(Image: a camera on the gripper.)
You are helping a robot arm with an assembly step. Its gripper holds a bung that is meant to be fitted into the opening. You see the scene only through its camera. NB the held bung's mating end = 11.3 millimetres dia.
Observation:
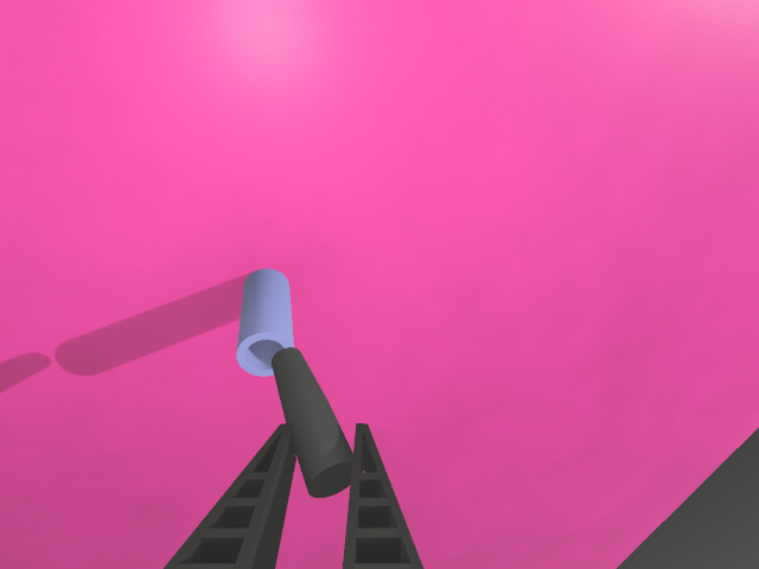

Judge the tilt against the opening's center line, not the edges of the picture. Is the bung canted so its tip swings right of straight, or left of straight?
Left

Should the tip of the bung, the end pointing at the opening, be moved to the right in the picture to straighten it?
Yes

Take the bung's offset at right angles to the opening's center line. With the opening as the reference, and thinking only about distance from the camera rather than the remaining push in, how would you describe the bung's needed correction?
Further from the camera

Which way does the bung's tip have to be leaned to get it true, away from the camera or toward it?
Away

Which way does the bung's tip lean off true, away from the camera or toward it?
Toward
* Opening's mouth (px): (265, 355)
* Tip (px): (286, 359)
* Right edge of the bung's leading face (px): (301, 355)
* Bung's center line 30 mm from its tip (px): (321, 447)
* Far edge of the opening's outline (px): (266, 369)
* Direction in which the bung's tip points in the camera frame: [-0.43, -0.56, 0.71]
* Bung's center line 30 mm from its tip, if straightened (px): (290, 446)
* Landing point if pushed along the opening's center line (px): (285, 331)
